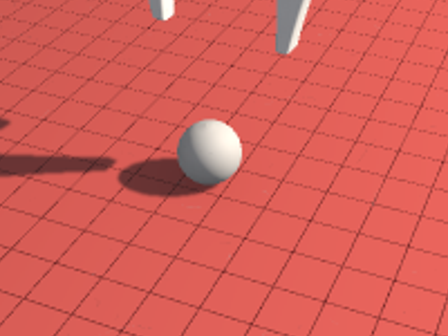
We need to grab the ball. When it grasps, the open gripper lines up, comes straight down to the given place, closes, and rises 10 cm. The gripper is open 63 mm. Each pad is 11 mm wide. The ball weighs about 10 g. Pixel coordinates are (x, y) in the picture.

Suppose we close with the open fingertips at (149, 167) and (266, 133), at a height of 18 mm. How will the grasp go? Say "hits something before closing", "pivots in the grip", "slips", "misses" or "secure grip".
secure grip
